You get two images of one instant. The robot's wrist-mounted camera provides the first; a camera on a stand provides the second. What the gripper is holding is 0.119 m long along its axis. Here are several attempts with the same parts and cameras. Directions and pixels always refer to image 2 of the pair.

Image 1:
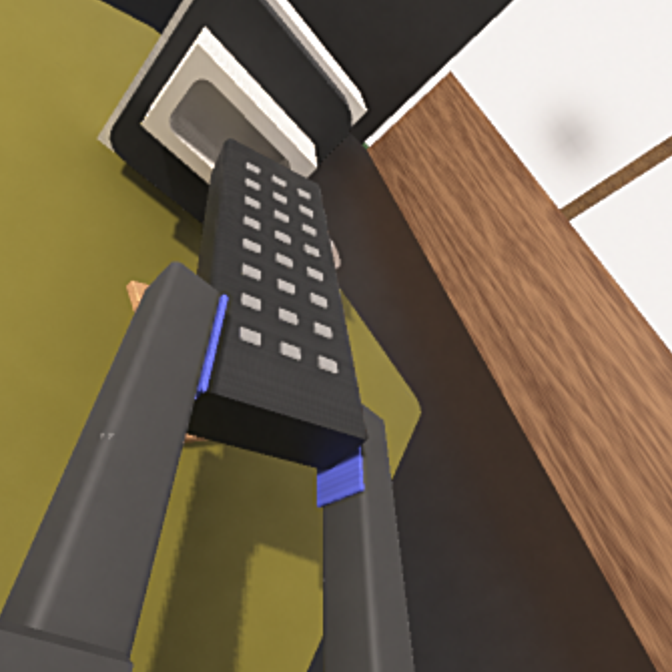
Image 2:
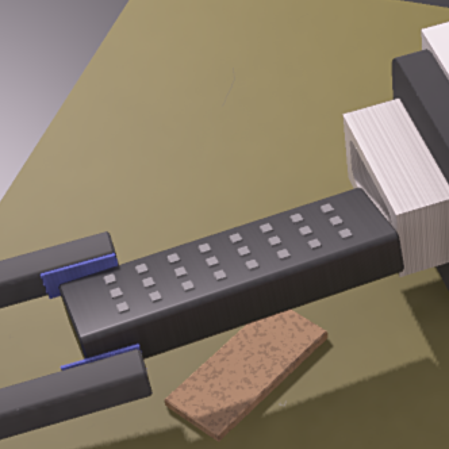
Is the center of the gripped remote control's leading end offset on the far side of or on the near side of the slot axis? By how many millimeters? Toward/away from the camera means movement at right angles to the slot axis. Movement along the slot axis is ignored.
12 mm to the near side
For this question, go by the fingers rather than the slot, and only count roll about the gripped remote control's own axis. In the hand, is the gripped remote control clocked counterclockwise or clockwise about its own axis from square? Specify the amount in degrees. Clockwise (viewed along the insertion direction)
15.9° counterclockwise
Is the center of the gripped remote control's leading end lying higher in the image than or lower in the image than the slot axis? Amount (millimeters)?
13 mm lower
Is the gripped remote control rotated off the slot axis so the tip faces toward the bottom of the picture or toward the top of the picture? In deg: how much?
1.5° up
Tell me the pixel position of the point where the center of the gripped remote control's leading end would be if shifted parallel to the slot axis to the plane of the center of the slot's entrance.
(387, 226)

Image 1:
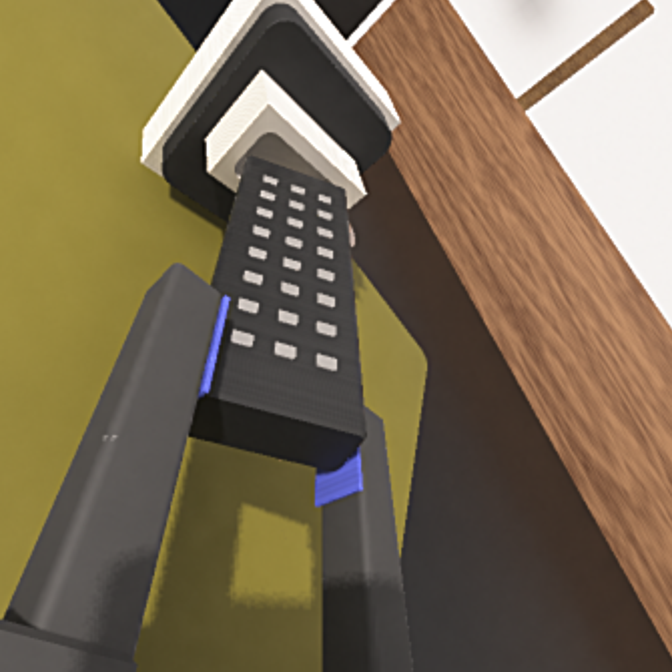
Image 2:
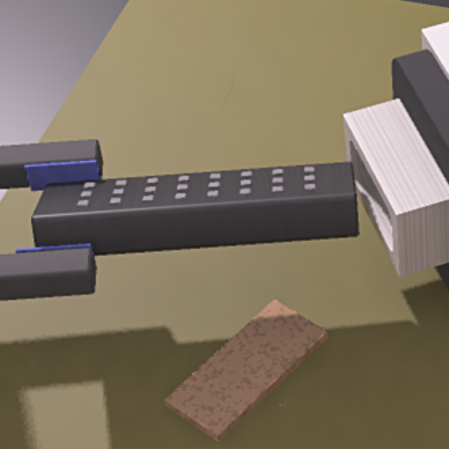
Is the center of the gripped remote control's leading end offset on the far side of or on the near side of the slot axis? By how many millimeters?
1 mm to the far side
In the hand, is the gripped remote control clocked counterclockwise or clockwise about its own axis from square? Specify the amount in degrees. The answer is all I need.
26.2° counterclockwise
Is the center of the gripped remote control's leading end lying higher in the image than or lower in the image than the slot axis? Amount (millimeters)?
1 mm higher
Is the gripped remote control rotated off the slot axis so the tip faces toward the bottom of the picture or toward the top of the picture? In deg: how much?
12.3° down
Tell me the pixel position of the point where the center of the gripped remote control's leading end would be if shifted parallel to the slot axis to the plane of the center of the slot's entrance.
(370, 193)

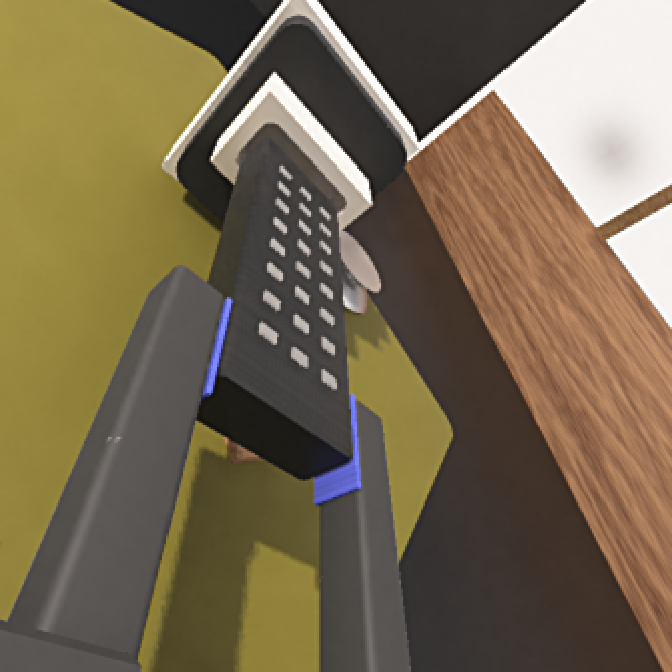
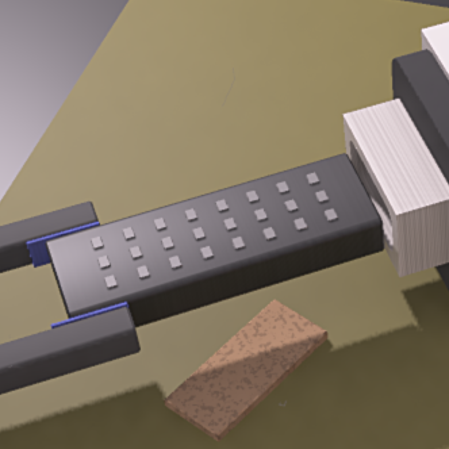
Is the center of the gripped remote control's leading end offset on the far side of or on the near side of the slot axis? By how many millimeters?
1 mm to the far side
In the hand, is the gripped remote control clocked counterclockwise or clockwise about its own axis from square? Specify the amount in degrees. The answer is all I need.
0.0°
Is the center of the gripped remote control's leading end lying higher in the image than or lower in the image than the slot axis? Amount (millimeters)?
1 mm lower
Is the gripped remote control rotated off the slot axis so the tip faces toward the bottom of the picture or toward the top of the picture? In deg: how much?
0.3° up
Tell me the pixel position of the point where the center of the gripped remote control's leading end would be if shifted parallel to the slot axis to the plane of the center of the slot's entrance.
(371, 199)

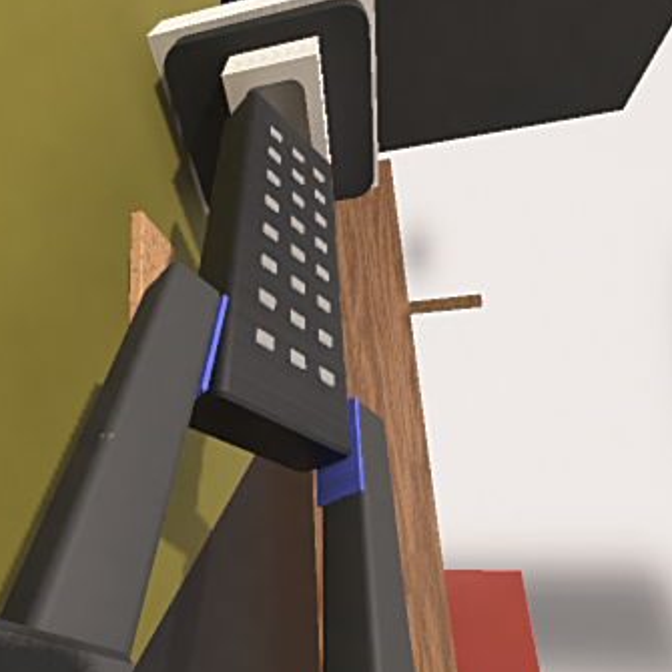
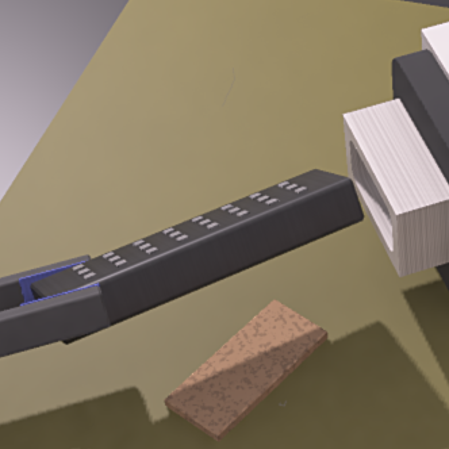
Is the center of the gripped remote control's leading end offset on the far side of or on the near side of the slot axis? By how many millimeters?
4 mm to the far side
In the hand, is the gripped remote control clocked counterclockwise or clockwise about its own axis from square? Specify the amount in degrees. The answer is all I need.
0.5° clockwise
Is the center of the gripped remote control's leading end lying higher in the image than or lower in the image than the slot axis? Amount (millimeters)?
4 mm higher
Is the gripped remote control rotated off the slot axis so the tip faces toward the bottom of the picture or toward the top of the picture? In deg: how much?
5.7° up
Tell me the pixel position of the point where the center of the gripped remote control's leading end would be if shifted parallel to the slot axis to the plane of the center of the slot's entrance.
(366, 185)

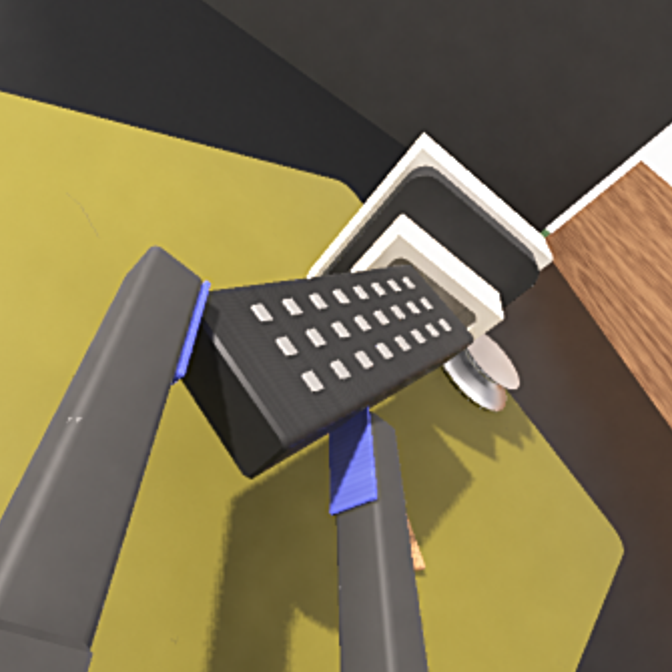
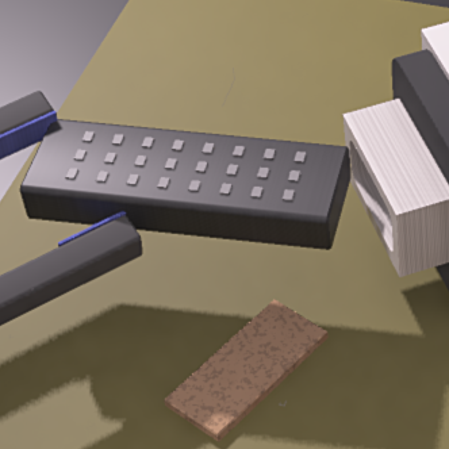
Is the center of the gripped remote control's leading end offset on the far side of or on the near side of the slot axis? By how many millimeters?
2 mm to the near side
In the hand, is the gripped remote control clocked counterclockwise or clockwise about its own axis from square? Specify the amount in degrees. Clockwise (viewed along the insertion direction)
16.9° counterclockwise
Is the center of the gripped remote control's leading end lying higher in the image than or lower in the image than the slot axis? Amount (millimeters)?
2 mm higher
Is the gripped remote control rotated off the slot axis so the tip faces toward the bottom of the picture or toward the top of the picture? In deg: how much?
21.8° down
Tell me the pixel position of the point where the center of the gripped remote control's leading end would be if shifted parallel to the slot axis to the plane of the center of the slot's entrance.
(370, 188)
